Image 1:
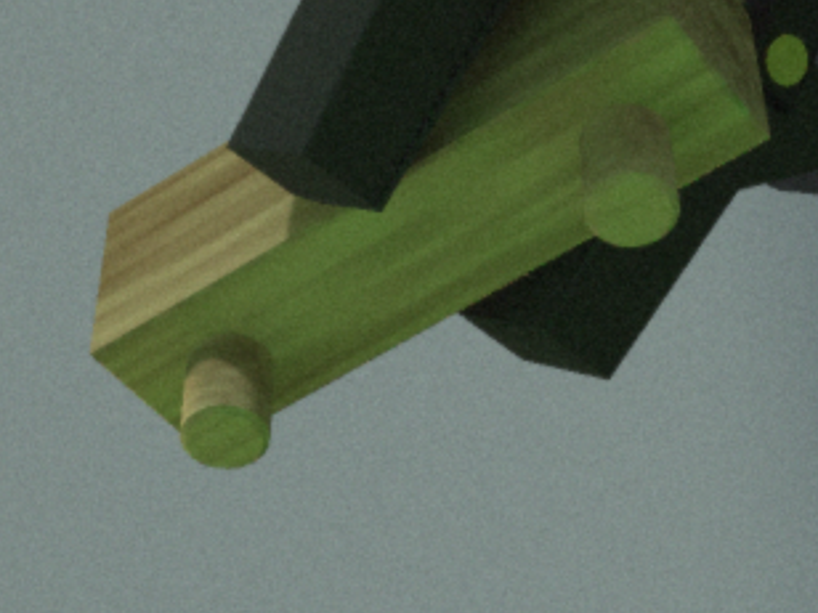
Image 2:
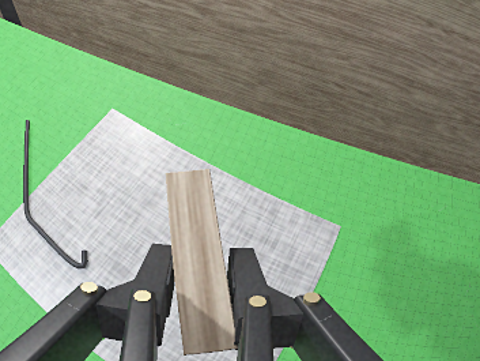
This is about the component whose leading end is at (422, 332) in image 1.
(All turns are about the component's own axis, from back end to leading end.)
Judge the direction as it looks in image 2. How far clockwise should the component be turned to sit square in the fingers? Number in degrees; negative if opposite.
10
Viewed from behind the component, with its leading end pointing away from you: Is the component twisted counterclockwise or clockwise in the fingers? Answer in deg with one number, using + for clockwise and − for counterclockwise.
-10
